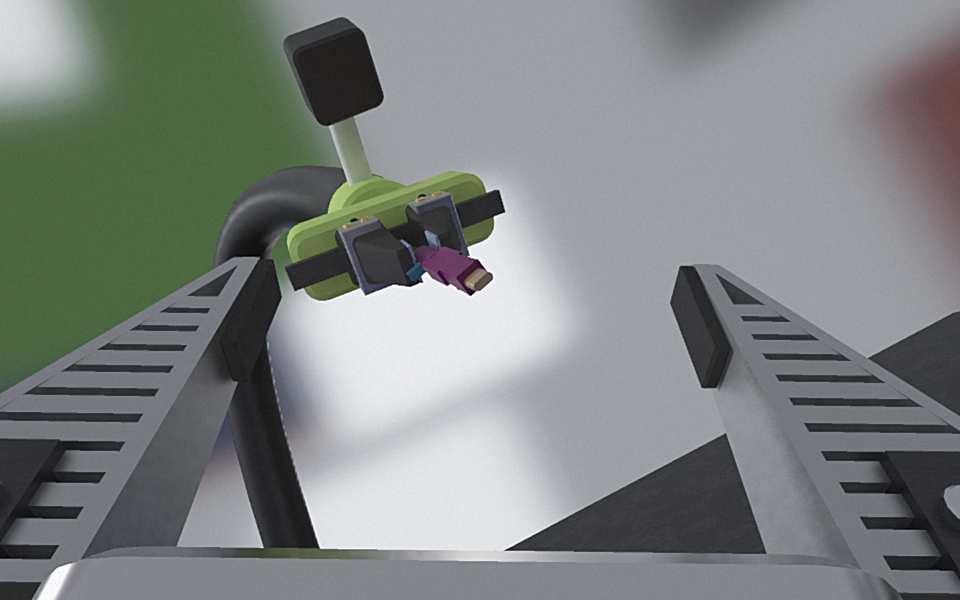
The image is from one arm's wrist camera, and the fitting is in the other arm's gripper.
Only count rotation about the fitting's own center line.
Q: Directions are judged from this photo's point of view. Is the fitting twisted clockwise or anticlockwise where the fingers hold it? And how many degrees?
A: Anticlockwise, 19°
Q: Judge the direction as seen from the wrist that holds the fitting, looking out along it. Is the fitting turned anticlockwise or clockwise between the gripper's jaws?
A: Clockwise
